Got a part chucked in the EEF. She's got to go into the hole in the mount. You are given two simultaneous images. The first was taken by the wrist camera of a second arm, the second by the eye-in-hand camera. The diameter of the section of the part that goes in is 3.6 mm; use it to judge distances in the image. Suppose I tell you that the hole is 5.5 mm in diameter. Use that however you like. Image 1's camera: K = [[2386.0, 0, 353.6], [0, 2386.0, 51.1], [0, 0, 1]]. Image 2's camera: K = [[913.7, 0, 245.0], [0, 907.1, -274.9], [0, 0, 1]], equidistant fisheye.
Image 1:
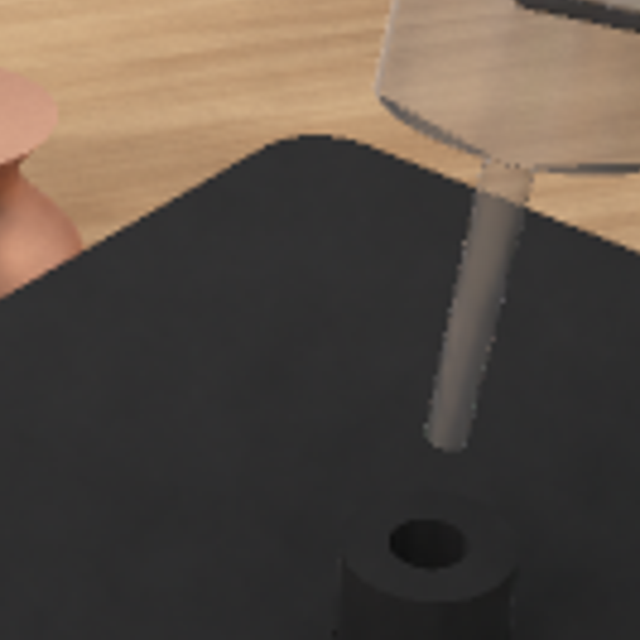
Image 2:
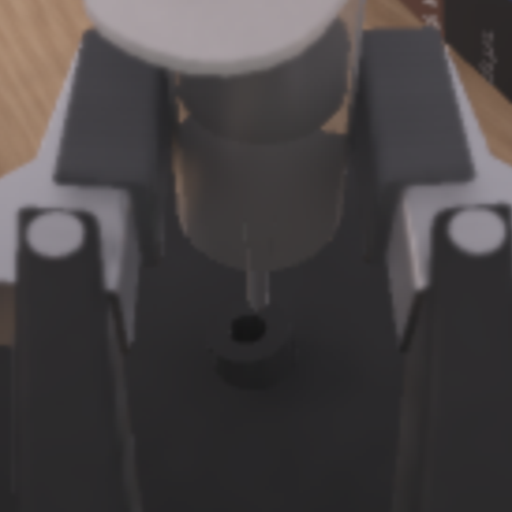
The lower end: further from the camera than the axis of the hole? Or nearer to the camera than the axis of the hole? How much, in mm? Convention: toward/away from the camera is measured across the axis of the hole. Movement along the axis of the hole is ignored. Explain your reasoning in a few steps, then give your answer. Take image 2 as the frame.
Image 2: lower end at (258, 302), hole at (247, 329)
Image 1: lower end at (445, 439), hole at (428, 543)
Let g be the gap along the axis, d the offset away from image 2's camera, and s the offset to the right in image 2
s ≈ 2.4 mm
In image 2 it looks 3.5 mm out along the axis: 0.6 g + 0.8 d - 0.01 s = 3.5
In image 1 it looks 7.0 mm out along the axis: 0.79 g - 0.09 d + 0.6 s = 7.0
Solving: g = 6.9 mm, d = -0.8 mm
=> nearer, 0.8 mm

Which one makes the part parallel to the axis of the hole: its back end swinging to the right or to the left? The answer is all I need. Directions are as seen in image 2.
left

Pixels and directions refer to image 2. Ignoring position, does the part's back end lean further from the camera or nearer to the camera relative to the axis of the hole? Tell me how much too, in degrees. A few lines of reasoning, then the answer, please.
Lower end at (258, 302)
50 mm back along its center line: (262, 57)
If it were straight, that would be at (193, 22)
The difference has a component of 41.1 px nearer to the camera
At about 5.31 px/mm, that's 41.1 / 5.31 = 7.7 mm
Its back end leans asin(7.7 / 50) = 9° that way, so its lower end points further from the camera
=> nearer, 9°
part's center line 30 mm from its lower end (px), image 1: (541, 29)
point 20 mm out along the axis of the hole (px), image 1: (448, 295)
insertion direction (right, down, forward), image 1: [-0.05, 0.90, 0.44]
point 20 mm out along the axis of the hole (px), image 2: (225, 243)
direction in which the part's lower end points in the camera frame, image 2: [0.00, 0.92, 0.39]
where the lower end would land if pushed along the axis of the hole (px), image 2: (264, 330)
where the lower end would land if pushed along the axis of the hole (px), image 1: (438, 522)
